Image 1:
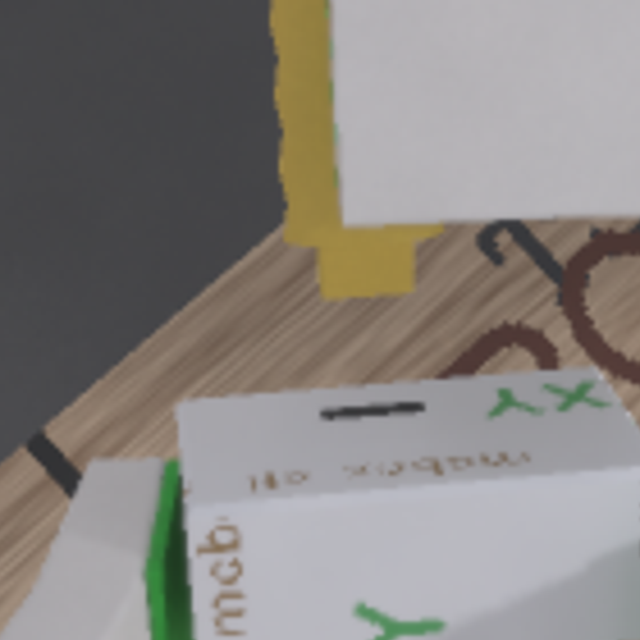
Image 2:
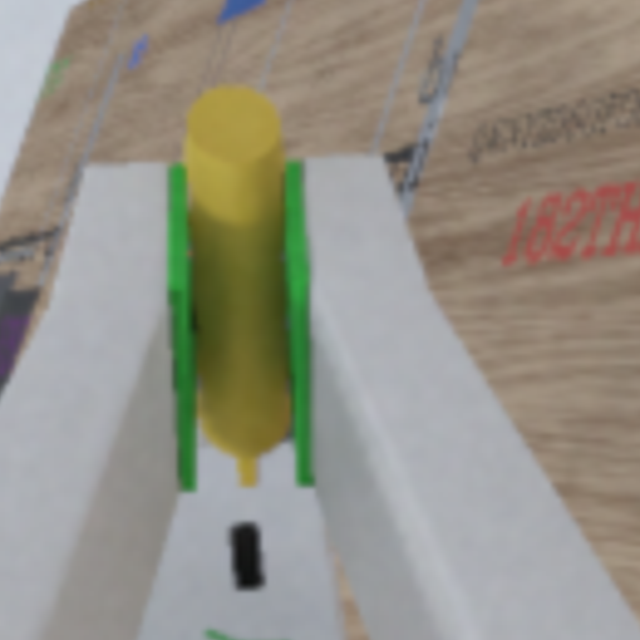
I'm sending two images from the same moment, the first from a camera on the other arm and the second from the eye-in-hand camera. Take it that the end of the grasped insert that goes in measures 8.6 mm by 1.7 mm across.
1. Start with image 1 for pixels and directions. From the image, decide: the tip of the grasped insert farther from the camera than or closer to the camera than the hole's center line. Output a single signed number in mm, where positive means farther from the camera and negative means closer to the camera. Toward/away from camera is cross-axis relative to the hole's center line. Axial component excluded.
0.2
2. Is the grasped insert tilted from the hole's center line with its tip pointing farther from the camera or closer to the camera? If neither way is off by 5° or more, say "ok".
ok
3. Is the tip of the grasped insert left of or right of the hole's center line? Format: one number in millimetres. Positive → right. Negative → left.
0.0
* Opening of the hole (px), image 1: x=373, y=410
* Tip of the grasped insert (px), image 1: x=367, y=293
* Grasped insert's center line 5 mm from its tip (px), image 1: x=364, y=240
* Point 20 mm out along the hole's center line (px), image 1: x=362, y=200
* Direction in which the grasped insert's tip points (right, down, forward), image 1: [0.04, 0.94, 0.34]
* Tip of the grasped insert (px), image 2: x=245, y=459
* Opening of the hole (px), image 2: x=246, y=555
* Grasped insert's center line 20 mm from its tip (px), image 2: x=239, y=273
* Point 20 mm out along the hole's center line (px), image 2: x=240, y=380
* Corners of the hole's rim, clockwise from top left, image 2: x=227, y=523, x=258, y=521, x=266, y=589, x=234, y=591
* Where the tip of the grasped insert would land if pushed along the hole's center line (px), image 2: x=249, y=555
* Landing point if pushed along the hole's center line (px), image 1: x=372, y=409
